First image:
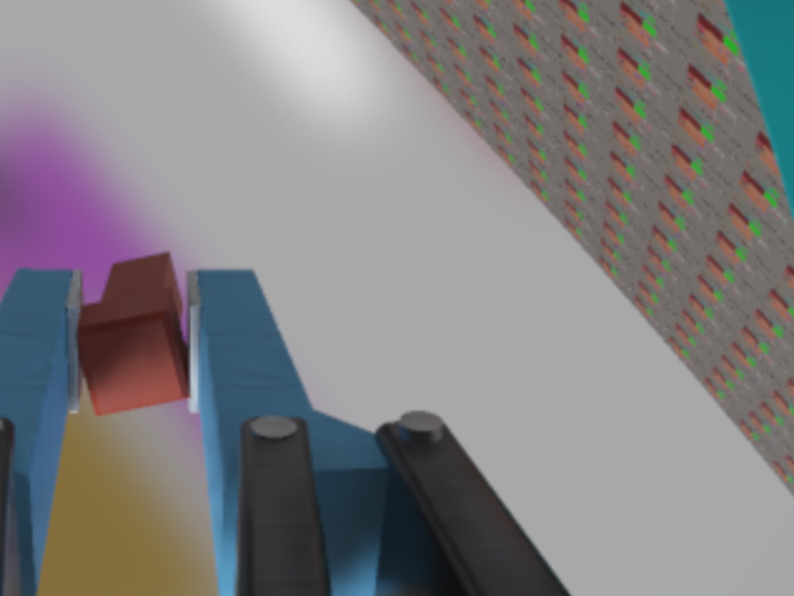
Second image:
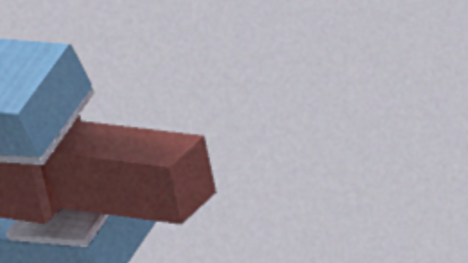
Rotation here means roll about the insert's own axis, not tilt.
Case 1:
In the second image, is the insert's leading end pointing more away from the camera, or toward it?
Toward
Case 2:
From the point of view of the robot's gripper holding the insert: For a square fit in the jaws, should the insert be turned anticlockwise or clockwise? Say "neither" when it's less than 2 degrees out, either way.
Clockwise
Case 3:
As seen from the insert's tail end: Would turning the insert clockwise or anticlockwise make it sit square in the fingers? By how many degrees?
Clockwise, 14 degrees
